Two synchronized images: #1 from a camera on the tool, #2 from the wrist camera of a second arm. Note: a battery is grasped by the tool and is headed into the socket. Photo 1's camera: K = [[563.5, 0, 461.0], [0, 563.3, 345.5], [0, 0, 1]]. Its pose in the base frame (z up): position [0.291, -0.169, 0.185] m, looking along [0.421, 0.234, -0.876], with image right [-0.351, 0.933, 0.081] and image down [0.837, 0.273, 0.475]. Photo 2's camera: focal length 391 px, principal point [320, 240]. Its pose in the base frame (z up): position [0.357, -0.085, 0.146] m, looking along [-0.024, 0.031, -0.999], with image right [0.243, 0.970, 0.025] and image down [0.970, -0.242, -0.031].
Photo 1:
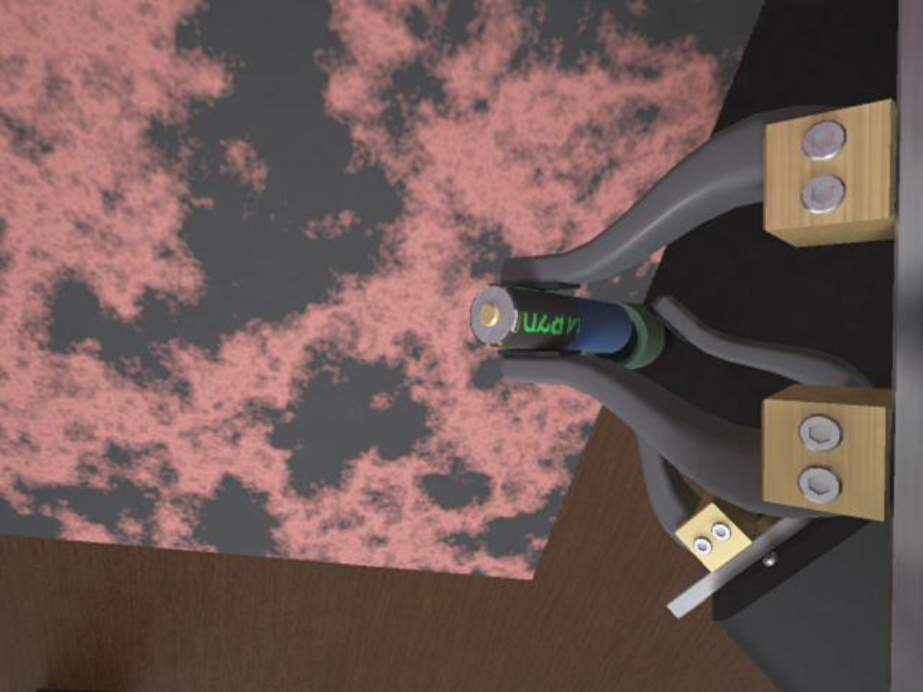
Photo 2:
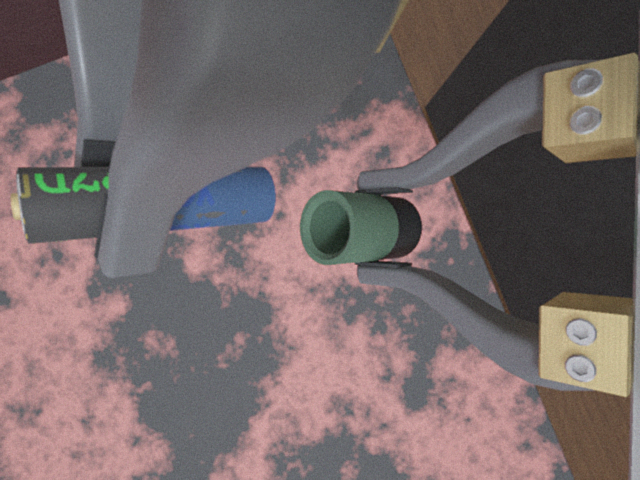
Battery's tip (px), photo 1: [609, 327]
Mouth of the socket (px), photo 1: [610, 337]
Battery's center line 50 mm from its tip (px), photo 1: [491, 315]
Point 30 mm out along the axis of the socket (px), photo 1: [577, 340]
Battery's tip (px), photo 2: [263, 194]
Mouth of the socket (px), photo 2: [325, 227]
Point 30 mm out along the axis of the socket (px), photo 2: [247, 227]
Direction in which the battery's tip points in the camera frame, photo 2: [0.82, -0.11, 0.57]
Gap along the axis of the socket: 28 mm
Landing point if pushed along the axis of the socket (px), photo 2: [334, 199]
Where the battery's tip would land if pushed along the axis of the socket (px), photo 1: [637, 326]
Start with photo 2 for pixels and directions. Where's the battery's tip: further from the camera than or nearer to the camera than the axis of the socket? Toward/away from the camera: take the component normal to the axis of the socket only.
Nearer
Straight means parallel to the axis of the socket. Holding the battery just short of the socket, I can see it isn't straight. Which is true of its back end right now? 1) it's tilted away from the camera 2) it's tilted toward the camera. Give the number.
1
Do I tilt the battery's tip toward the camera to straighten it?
No.
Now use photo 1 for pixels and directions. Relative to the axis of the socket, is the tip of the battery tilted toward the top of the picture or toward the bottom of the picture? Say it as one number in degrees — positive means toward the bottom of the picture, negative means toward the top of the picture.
5
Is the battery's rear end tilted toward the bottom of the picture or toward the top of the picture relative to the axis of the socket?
Up
